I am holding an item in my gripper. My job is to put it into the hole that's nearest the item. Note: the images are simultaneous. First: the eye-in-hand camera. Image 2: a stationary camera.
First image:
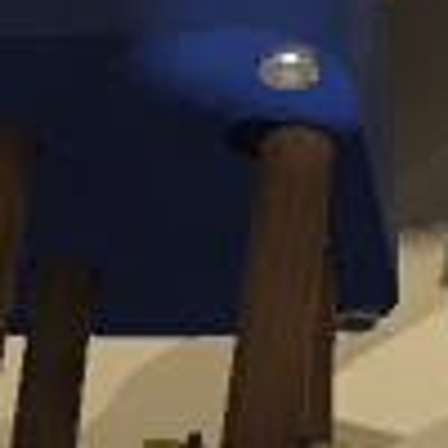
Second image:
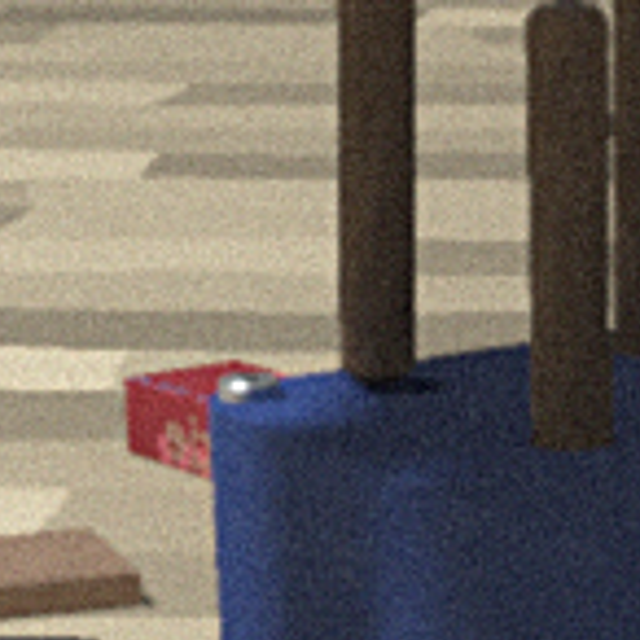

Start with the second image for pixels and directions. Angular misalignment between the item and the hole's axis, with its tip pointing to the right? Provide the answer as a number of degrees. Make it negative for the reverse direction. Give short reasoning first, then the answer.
Tip at [377, 376]
30 mm back along its center line: [376, 39]
If it were straight, that would be at [366, 35]
The difference has a component of 10.4 px to the right
At about 11.38 px/mm, that's 10.4 / 11.38 = 0.9 mm
Its tail end leans asin(0.9 / 30) = 2° that way, so its tip points to the left
Answer: -2

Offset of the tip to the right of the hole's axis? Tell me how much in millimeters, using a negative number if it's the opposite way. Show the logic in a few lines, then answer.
Tip at [377, 376], hole at [404, 385]
Gap along the axis ≈ 0.3 mm
Pushed straight in, it lands at [377, 380]
Its miss has a component of 26.4 px to the left
Scale that way ≈ 11.01 px/mm
Offset = 26.4 / 11.01 = 2.4 mm
Answer: -2.4

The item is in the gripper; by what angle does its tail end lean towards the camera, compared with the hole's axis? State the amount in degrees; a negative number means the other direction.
+4

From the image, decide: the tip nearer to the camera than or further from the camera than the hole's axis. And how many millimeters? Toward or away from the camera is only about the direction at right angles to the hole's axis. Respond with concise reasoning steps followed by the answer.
The second image: tip at [377, 376], hole at [404, 385]
The first image: tip at [299, 137], hole at [265, 140]
Let g be the gap along the axis, d the offset away from the second image's camera, and s the offset to the right in the second image
s ≈ -2.4 mm
In the second image it looks 0.9 mm out along the axis: 0.98 g + 0.21 d = 0.9
In the first image it looks 3.3 mm across the axis (right is positive): 0.93 d - 0.35 s = 3.3
Solving: g = 0.4 mm, d = 2.6 mm
Answer: further, 2.6 mm
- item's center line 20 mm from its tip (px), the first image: [278, 308]
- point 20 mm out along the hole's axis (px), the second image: [397, 159]
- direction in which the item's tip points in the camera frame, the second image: [-0.03, 0.88, 0.47]
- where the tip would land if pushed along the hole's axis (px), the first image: [299, 134]
